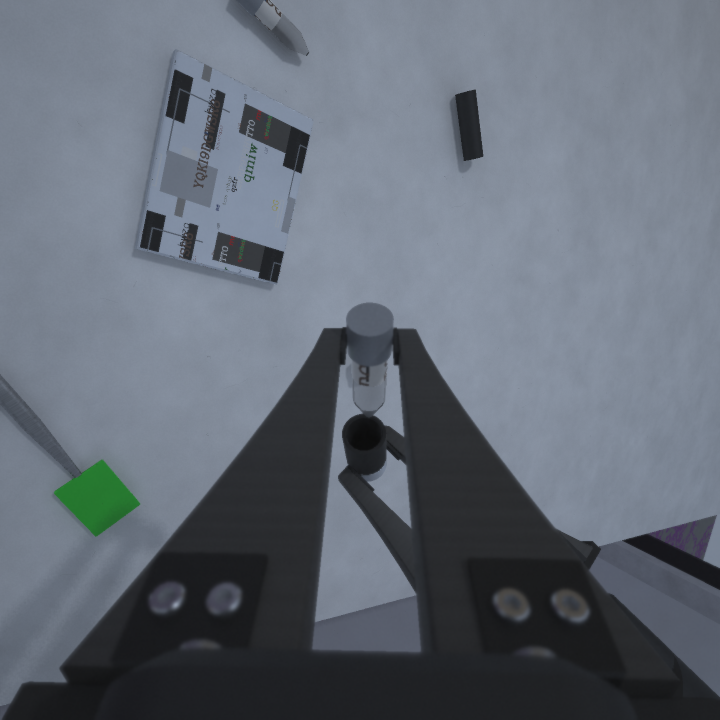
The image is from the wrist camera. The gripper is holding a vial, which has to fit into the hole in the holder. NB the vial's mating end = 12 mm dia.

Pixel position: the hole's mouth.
(364, 433)
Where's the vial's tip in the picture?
(368, 414)
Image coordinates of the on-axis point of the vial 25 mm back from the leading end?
(369, 373)
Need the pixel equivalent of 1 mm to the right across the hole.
2.4
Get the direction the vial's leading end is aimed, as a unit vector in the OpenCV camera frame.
[0.01, 0.65, 0.76]
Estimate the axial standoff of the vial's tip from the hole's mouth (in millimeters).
17
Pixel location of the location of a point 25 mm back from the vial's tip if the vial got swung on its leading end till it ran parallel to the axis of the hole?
(366, 380)
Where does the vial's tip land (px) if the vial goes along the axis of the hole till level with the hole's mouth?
(370, 433)
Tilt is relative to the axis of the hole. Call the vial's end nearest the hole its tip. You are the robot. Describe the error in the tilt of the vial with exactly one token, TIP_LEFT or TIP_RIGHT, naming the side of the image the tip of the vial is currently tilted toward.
TIP_LEFT
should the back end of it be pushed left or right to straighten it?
left
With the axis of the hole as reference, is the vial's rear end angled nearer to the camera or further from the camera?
further
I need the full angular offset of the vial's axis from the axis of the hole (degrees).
7.4
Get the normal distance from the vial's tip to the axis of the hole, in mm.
3
